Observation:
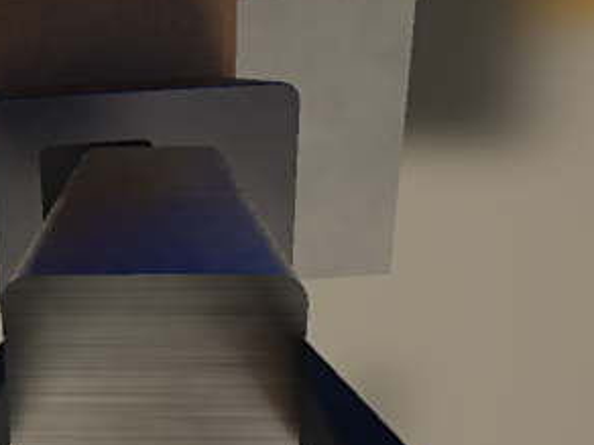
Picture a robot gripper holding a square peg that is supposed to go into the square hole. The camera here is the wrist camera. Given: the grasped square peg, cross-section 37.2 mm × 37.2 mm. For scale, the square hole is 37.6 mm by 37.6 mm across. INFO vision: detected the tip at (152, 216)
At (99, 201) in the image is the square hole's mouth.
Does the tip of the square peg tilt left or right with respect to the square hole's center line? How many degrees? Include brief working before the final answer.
Tip at (152, 216)
50 mm back along its center line: (152, 271)
If it were straight, that would be at (221, 267)
The difference has a component of 65.9 px left
At about 4.61 px/mm, that's 65.9 / 4.61 = 14.3 mm
Its tail end leans asin(14.3 / 50) = 17° that way, so its tip points right
So: right, 17 deg

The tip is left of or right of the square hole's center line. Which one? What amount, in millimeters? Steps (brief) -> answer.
Tip at (152, 216), square hole at (99, 201)
Gap along the axis ≈ 41.6 mm
Pushed straight in, it lands at (115, 189)
Its miss has a component of 15.4 px right
Scale that way ≈ 3.01 px/mm
Offset = 15.4 / 3.01 = 5.1 mm
So: right, 5.1 mm

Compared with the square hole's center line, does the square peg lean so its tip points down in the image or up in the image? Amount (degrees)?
up, 1 deg

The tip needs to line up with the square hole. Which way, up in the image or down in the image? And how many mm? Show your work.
Tip at (152, 216), square hole at (99, 201)
Gap along the axis ≈ 41.6 mm
Pushed straight in, it lands at (115, 189)
Its miss has a component of 10.9 px up in the image
Scale that way ≈ 3.06 px/mm
Offset = 10.9 / 3.06 = 3.6 mm
So: down, 3.6 mm

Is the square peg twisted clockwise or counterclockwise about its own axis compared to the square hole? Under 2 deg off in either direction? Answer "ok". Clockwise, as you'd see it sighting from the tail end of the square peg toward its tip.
ok

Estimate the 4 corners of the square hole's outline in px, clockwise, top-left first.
(38, 146), (154, 138), (156, 251), (46, 262)

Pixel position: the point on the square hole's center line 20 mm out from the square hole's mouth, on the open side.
(114, 213)

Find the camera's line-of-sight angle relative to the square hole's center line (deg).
17 deg

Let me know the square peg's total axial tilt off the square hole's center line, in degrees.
17 deg
